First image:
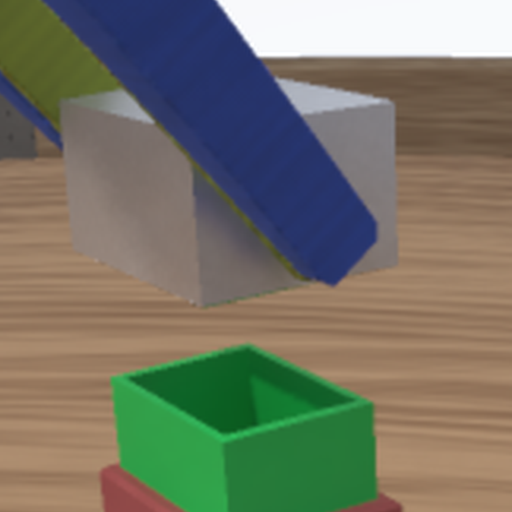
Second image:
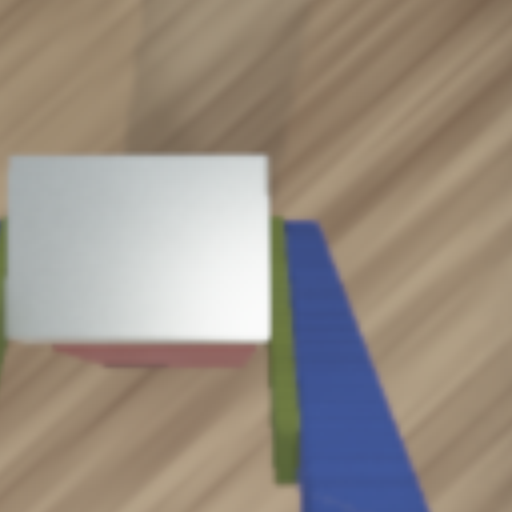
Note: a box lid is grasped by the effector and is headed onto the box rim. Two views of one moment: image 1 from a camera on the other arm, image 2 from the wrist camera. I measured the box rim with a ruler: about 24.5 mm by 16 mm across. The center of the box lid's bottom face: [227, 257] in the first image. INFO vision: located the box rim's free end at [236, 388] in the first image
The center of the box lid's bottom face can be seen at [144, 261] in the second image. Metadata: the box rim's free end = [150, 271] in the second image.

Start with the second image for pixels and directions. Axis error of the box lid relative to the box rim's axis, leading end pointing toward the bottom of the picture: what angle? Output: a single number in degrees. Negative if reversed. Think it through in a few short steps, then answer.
Leading end at [144, 261]
10 mm back along its center line: [140, 251]
If it were straight, that would be at [140, 251]
The difference has a component of 0.0 px toward the top of the picture
At about 8.81 px/mm, that's 0.0 / 8.81 = 0.0 mm
Its back end leans asin(0.0 / 10) = 0° that way
Final answer: 0
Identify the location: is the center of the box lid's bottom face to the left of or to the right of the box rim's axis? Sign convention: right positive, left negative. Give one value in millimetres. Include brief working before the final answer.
Leading end at [144, 261], box rim at [150, 271]
Gap along the axis ≈ 13.2 mm
Pushed straight on, it lands at [150, 271]
Its miss has a component of 0.0 px left
Scale that way ≈ 7.71 px/mm
Offset = 0.0 / 7.71 = 0.0 mm
Final answer: 0.0
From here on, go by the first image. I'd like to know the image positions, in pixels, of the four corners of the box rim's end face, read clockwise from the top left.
[110, 376], [248, 342], [374, 402], [222, 442]
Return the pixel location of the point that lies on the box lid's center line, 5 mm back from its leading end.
[224, 207]
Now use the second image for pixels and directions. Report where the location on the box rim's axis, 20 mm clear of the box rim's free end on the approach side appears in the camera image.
[141, 254]
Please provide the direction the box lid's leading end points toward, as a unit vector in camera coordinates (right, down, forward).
[0.00, 0.11, 0.99]
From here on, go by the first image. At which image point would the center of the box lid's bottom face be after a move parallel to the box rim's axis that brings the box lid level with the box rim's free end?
[236, 388]
